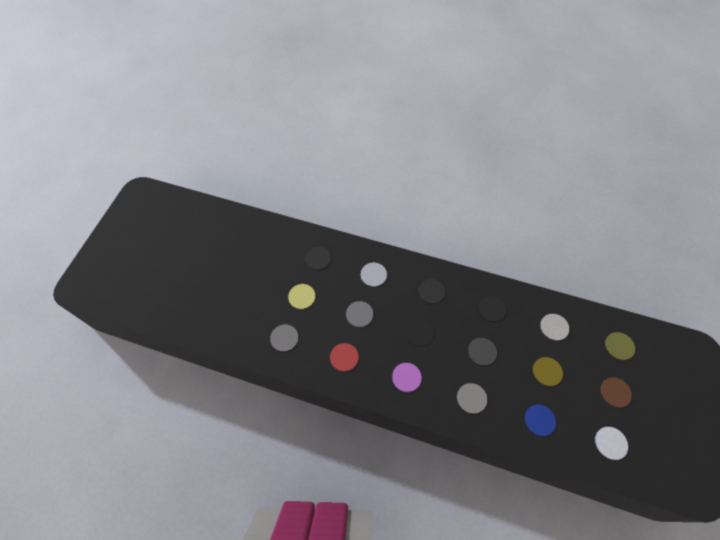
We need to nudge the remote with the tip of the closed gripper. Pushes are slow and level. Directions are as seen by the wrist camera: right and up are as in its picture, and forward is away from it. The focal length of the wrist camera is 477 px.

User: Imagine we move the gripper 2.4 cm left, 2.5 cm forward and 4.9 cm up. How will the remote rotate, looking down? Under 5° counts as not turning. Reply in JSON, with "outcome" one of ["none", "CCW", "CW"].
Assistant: {"outcome": "CW"}
